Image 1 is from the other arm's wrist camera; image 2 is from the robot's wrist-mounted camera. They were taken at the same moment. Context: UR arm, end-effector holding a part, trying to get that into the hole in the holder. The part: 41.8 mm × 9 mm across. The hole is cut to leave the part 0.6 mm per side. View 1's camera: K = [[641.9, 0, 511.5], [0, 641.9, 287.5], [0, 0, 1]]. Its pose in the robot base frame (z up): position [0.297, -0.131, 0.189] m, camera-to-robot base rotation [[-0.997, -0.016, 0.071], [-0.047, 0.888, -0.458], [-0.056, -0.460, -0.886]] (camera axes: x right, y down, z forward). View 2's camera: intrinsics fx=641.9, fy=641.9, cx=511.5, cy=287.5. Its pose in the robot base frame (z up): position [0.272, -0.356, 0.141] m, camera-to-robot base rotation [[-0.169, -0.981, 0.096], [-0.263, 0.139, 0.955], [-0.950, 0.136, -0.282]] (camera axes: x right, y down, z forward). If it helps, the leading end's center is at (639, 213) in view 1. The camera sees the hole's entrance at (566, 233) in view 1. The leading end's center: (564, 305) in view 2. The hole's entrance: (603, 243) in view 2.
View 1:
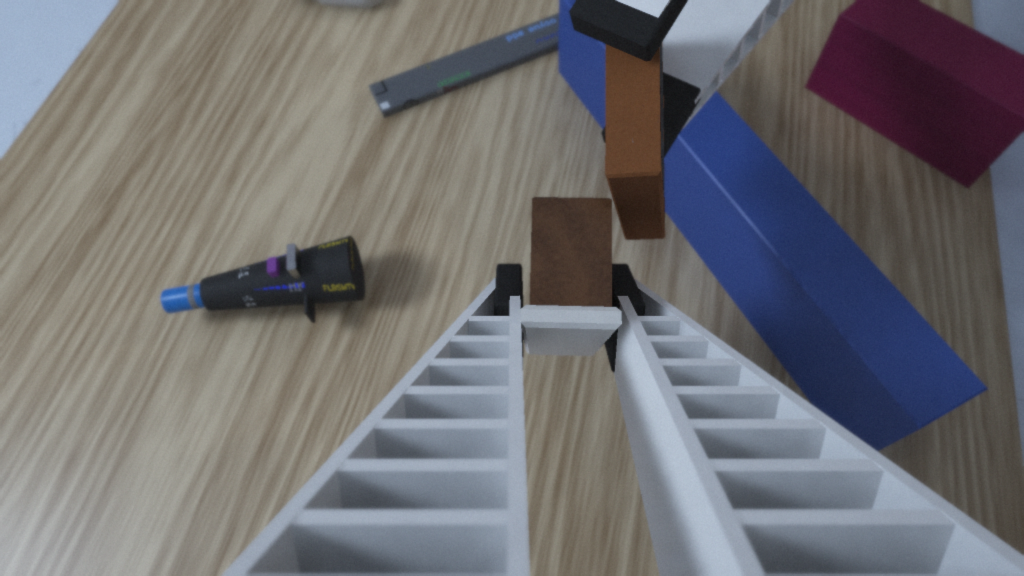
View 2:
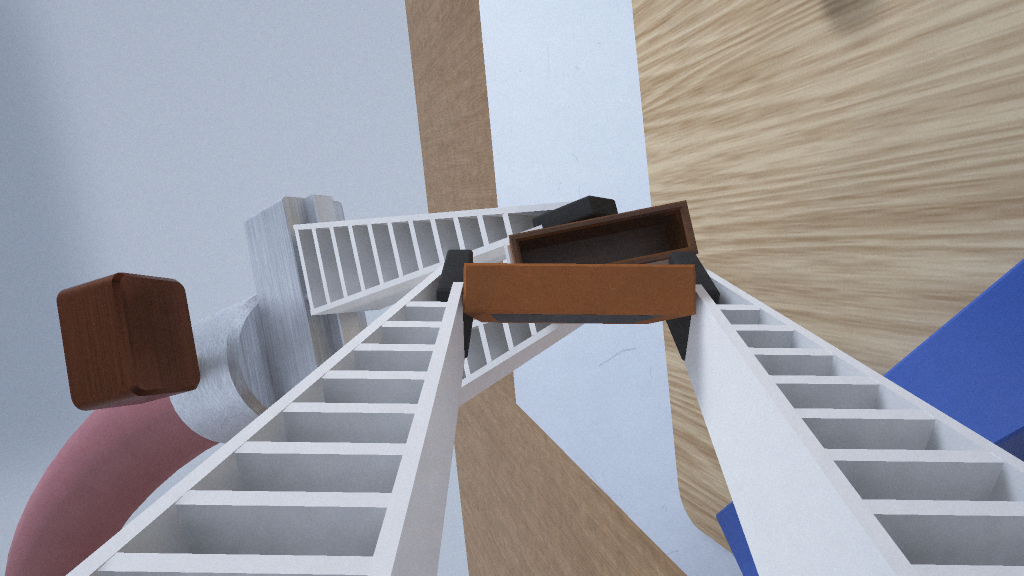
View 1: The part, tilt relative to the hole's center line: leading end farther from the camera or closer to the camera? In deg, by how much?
farther, 1 degree

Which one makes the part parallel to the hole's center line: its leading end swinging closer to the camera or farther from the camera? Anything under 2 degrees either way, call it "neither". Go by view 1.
neither

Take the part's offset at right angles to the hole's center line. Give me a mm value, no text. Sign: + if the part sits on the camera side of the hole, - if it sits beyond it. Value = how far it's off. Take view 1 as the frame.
11.9

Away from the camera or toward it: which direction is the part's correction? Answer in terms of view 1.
Away from the camera.

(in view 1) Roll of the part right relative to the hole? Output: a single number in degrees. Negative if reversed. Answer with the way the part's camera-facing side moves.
-12

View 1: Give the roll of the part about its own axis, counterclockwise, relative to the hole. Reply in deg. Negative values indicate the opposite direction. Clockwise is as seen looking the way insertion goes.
-12

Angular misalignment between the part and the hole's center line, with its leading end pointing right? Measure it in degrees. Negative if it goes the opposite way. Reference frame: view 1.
0
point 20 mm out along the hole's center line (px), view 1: (567, 146)
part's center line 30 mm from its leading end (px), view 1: (638, 71)
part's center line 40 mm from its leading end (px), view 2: (575, 292)
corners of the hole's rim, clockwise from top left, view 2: (518, 241), (680, 209), (689, 246), (525, 279)
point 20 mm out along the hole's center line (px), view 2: (615, 229)
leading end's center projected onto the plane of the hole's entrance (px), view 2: (563, 305)
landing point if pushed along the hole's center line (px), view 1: (639, 215)

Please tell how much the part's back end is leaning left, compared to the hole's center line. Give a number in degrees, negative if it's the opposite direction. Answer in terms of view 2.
1

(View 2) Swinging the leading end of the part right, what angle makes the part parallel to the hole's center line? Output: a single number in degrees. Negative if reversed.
-1
